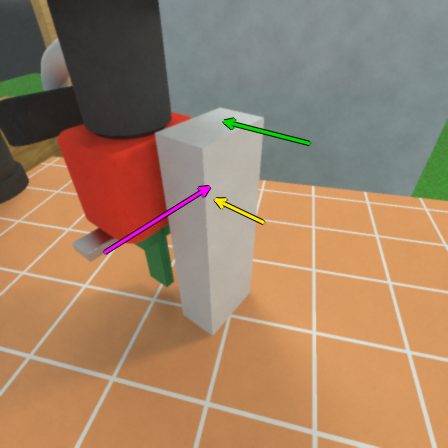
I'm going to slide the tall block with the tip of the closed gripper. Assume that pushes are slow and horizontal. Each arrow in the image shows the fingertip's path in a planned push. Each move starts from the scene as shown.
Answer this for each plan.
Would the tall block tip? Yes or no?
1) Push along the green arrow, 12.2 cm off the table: Yes
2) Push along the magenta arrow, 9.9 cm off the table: Yes
